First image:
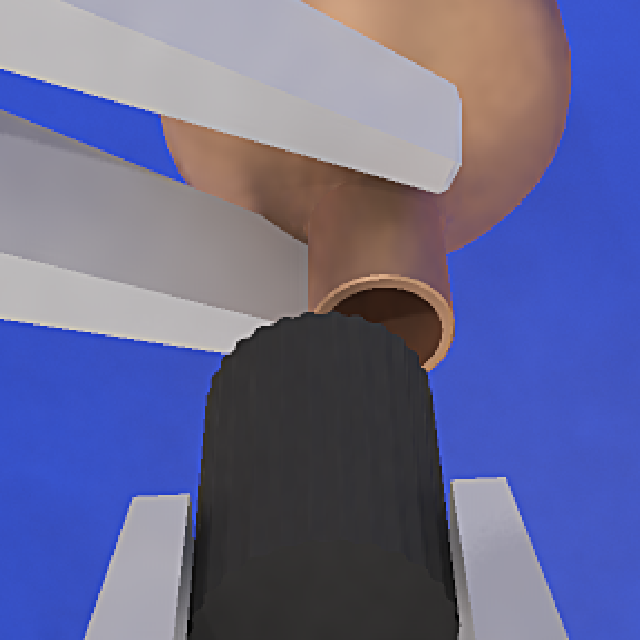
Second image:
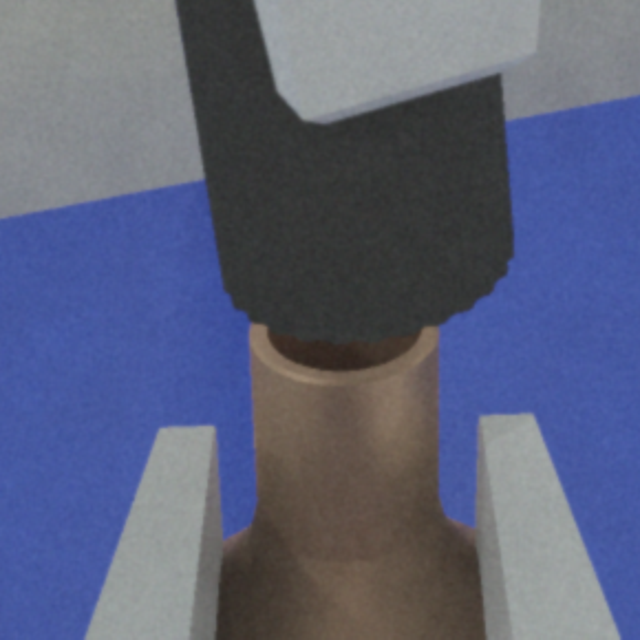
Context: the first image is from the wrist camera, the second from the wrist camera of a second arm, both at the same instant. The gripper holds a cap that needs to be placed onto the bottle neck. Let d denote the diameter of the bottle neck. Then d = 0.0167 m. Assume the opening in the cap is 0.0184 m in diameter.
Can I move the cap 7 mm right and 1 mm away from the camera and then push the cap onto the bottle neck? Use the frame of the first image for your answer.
No. Swing the cap's back end 5.5° away from the camera, pivoting on its leading end. Then make that move, and guide it straight on.

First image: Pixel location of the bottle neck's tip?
(381, 334)

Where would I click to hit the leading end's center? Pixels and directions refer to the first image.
(319, 404)

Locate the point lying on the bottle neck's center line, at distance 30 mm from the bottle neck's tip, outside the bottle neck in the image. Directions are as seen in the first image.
(395, 549)

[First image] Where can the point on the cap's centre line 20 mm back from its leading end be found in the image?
(322, 543)

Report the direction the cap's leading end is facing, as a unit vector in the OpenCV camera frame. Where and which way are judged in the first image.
[-0.10, -0.39, 0.91]

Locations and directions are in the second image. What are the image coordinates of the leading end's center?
(368, 254)

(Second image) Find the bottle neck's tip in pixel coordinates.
(344, 325)

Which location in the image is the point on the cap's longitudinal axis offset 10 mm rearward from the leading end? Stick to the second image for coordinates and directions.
(355, 146)

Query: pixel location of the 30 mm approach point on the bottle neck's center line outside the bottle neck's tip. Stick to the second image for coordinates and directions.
(338, 8)

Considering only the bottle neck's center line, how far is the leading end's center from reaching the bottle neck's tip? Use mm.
11 mm

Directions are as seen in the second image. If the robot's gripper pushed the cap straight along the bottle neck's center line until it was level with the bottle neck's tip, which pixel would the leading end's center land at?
(370, 370)

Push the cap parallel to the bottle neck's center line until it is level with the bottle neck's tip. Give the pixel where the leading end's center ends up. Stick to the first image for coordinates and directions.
(319, 332)

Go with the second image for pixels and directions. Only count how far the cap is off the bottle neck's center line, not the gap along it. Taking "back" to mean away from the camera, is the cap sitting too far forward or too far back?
too far forward

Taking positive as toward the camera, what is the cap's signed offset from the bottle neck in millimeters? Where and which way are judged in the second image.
+7 mm

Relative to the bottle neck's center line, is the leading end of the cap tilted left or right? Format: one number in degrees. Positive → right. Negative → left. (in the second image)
+5.3

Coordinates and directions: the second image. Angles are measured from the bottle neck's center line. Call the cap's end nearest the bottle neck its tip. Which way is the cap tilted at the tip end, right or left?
Right
